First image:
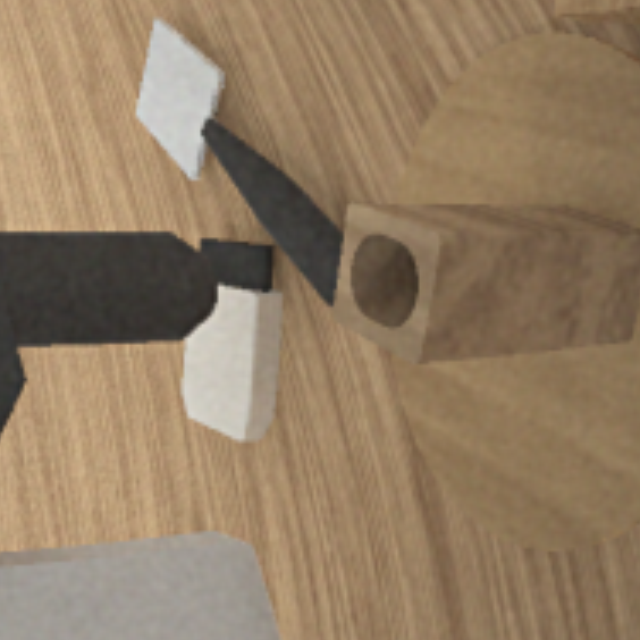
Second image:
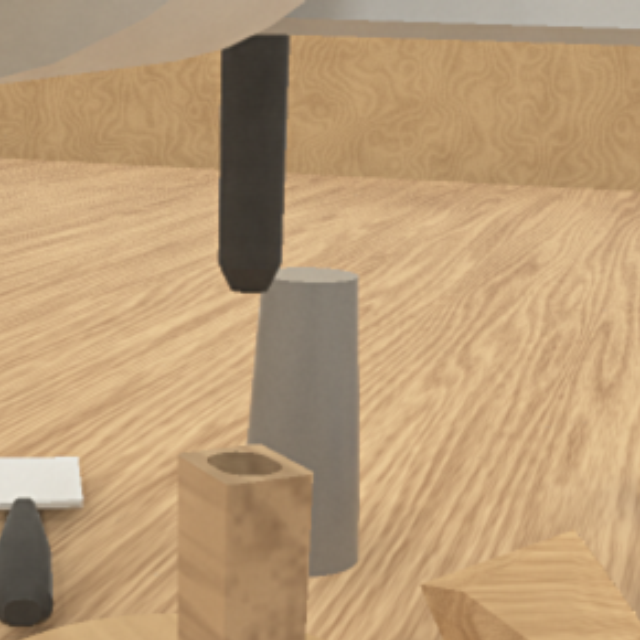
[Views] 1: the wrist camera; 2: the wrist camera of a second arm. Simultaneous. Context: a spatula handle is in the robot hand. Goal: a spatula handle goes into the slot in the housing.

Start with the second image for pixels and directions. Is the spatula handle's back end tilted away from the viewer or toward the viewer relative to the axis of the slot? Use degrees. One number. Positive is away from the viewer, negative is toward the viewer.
0

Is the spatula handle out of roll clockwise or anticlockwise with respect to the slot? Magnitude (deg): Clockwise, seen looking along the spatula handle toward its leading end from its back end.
clockwise, 32 deg
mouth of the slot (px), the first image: (383, 280)
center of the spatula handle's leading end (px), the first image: (202, 285)
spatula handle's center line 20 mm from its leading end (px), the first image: (43, 288)
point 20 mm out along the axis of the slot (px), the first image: (258, 284)
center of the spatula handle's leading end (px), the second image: (249, 289)
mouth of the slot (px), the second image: (244, 463)
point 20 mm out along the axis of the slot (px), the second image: (247, 341)
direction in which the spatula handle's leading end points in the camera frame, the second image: [-0.02, 0.91, 0.42]
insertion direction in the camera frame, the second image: [-0.02, 0.91, 0.42]
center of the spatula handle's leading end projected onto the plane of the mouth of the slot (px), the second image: (245, 463)
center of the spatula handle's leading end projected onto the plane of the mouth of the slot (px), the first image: (384, 280)

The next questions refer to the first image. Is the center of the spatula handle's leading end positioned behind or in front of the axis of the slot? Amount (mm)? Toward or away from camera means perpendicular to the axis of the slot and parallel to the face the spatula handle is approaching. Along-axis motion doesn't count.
in front, 0.2 mm
